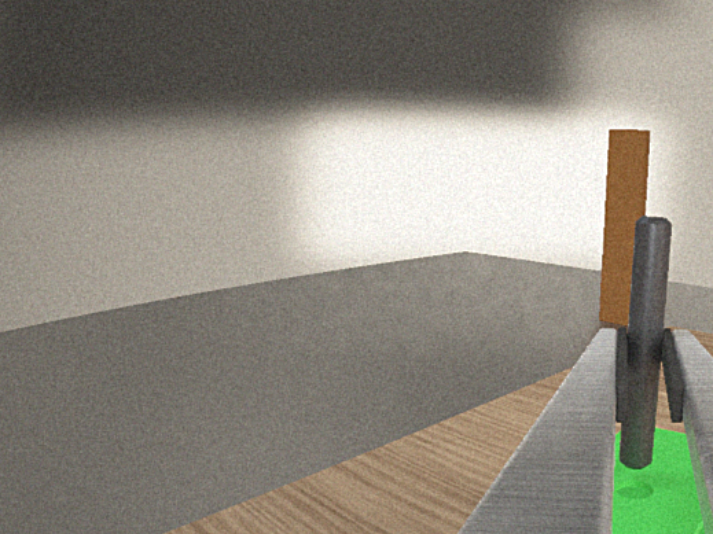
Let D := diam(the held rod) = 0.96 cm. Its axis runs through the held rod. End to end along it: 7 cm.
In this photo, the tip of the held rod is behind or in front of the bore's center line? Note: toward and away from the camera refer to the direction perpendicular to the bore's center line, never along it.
Behind
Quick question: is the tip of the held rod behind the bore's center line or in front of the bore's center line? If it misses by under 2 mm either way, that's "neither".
Behind
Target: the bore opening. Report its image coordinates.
(634, 489)
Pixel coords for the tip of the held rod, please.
(635, 464)
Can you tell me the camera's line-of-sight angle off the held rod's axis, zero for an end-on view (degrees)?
64.1
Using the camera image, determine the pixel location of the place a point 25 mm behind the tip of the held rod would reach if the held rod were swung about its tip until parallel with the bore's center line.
(640, 383)
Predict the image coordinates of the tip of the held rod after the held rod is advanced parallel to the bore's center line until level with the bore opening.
(634, 479)
